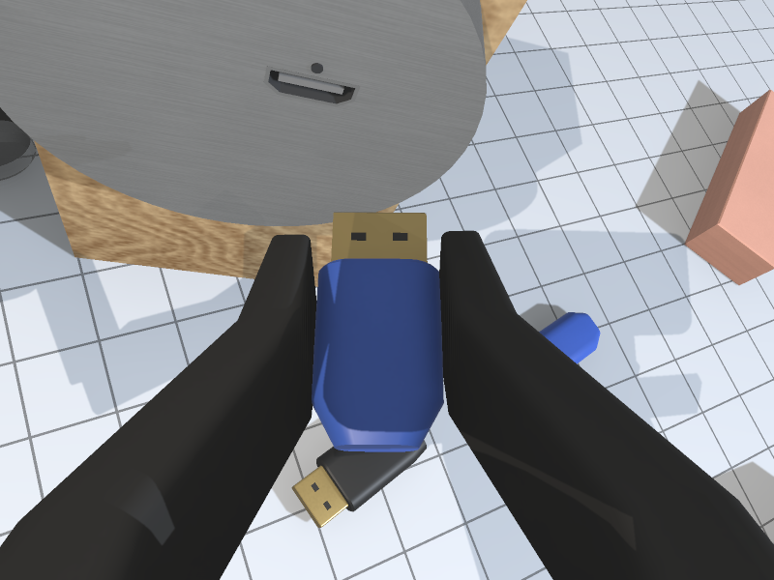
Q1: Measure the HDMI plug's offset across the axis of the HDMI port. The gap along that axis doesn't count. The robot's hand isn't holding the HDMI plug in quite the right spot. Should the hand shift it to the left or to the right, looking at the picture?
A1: It should shift it to the left.
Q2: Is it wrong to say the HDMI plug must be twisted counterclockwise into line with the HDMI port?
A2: Yes
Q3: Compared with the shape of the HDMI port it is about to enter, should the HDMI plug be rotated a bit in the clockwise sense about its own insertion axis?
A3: Yes
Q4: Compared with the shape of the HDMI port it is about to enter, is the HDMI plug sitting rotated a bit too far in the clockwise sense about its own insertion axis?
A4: No
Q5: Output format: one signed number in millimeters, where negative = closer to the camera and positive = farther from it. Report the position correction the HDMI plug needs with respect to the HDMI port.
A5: 1.3
